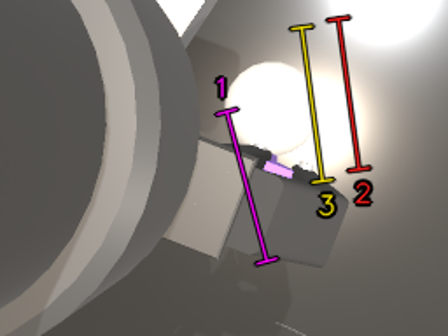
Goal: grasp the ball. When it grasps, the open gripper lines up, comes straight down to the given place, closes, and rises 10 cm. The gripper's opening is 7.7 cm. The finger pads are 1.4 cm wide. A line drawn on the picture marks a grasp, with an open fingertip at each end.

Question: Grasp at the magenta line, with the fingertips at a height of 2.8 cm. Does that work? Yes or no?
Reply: No
